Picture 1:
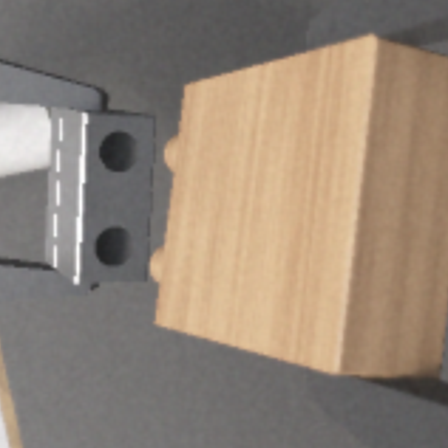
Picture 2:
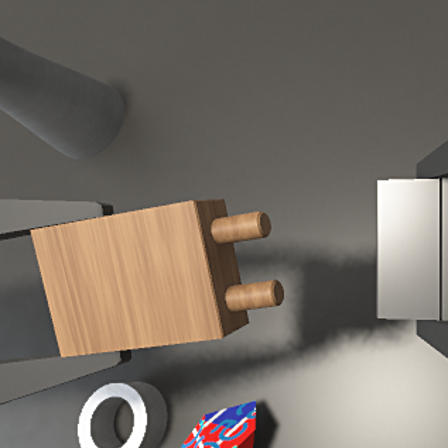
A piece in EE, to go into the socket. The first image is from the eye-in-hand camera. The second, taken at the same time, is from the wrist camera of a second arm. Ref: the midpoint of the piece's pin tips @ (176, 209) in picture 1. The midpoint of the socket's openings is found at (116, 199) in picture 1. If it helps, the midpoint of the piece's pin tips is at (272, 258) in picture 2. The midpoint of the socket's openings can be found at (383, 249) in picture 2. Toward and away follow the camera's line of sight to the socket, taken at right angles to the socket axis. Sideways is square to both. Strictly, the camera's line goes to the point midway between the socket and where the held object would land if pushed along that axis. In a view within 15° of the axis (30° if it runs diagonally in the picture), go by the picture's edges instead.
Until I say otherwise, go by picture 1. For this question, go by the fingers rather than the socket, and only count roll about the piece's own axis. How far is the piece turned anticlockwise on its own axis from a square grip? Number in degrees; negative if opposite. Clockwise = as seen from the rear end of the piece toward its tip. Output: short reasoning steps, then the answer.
Across its tip, its midline runs from (166, 285) to (185, 134)
Square in the fingers, that would run from (175, 285) to (176, 133)
So it's rolled about 7° clockwise
Answer: -7

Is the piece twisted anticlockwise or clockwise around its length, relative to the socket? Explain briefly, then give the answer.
Across its tip, its midline runs from (166, 285) to (185, 134)
Matched to the socket, that would run from (175, 285) to (176, 133)
So it's rolled about 7° clockwise
Answer: Clockwise

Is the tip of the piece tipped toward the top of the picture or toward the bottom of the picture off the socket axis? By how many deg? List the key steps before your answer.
Tip at (176, 209)
50 mm back along its center line: (329, 211)
If it were straight, that would be at (323, 266)
The difference has a component of 53.2 px toward the top of the picture
At about 7.83 px/mm, that's 53.2 / 7.83 = 6.8 mm
Its rear end leans asin(6.8 / 50) = 8° that way, so its tip points toward the bottom of the picture
Answer: Down, 8°

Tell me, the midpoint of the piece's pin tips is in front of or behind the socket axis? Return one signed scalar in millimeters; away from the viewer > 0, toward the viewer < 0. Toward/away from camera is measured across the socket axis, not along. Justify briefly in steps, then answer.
Picture 1: tip at (176, 209), socket at (116, 199)
Picture 2: tip at (272, 258), socket at (383, 249)
Let g be the gap along the axis, d the offset away from picture 1's camera, and s the offset downward in picture 1
s ≈ -2.3 mm
In picture 1 it looks 9.8 mm out along the axis: 0.35 g + 0.94 d + 0.02 s = 9.8
In picture 2 it looks 30.2 mm out along the axis: 0.97 g - 0.23 d + 0.08 s = 30.2
Solving: g = 31.1 mm, d = -1.1 mm
Answer: -1.1
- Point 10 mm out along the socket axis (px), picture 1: (134, 206)
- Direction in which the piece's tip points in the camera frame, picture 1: [-0.51, -0.01, 0.86]
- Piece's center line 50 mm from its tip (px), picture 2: (115, 282)
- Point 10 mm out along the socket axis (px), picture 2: (346, 249)
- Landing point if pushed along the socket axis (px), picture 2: (383, 258)
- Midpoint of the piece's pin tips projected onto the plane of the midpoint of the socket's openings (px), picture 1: (116, 187)

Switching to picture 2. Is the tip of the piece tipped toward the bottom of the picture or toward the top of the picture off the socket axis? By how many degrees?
Up, 8°
